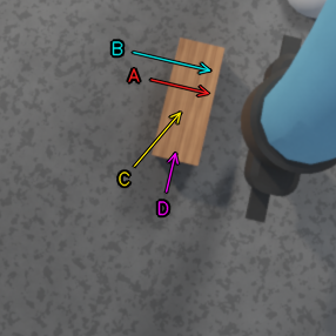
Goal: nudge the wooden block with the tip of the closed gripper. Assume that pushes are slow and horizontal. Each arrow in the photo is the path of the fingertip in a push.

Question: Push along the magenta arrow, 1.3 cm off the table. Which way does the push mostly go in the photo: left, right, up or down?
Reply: up

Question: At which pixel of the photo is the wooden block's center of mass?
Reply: (188, 102)

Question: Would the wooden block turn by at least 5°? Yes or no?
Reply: No
